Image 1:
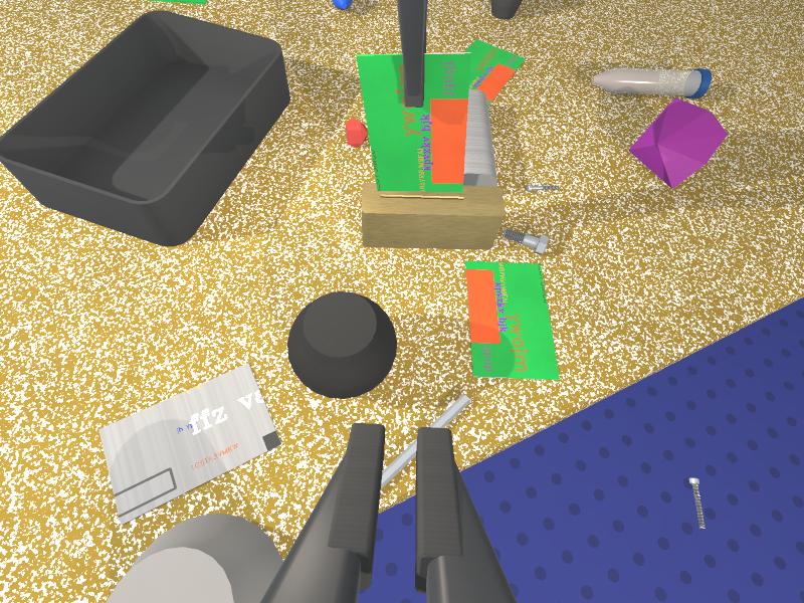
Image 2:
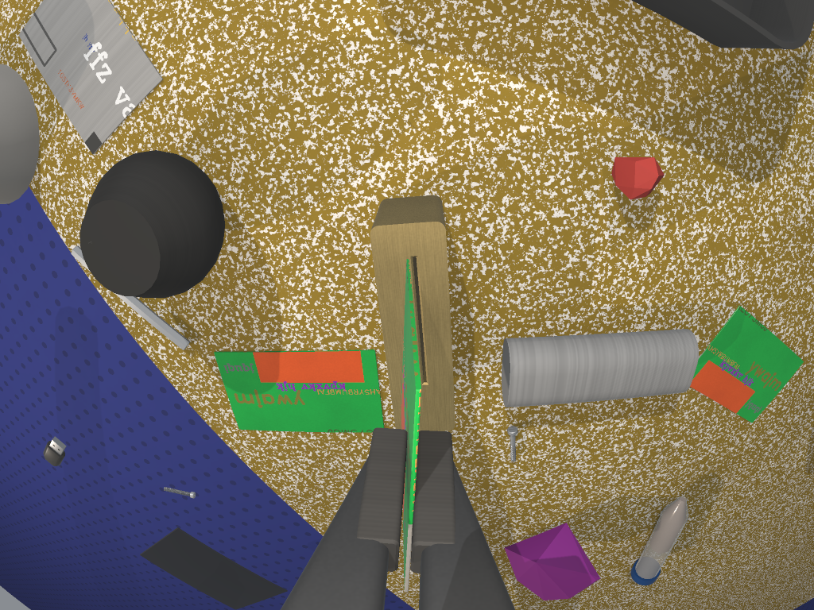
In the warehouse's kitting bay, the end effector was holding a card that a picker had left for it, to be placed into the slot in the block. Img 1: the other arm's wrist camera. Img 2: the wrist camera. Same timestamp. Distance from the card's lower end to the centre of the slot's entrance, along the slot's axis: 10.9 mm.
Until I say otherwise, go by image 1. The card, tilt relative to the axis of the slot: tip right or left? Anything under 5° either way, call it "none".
Right
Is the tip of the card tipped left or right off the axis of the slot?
Right
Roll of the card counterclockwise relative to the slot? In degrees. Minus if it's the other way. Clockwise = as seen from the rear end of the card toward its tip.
-7
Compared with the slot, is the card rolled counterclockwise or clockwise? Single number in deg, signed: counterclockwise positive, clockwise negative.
-7
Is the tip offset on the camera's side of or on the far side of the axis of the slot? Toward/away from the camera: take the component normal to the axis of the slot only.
Camera's side
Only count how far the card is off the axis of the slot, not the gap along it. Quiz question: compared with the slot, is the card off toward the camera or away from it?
Toward it
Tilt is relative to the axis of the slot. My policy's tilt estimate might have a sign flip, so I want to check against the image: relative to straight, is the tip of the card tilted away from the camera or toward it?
The tip is tilted toward the camera.
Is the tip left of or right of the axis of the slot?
Left
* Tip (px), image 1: (419, 191)
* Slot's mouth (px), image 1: (422, 197)
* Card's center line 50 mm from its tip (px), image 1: (416, 121)
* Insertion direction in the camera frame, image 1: [-0.05, 0.48, 0.88]
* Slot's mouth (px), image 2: (420, 325)
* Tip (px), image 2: (404, 333)
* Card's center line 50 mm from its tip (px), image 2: (407, 411)
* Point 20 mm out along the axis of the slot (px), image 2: (419, 355)
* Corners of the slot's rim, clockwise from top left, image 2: (412, 260), (416, 260), (426, 381), (423, 381)
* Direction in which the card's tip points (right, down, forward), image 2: [-0.02, -0.33, 0.94]
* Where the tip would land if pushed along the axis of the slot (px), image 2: (406, 318)
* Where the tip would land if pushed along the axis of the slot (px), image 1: (417, 202)
